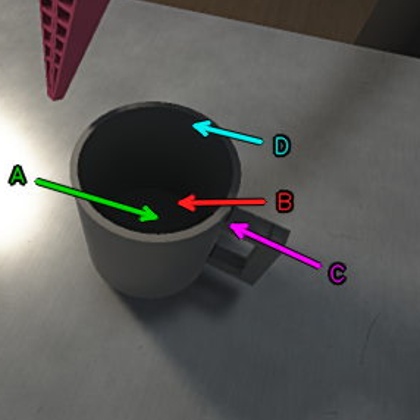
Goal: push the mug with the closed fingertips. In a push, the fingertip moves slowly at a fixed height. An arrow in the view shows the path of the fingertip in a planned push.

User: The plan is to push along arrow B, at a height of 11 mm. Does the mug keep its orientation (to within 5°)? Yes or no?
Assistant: No
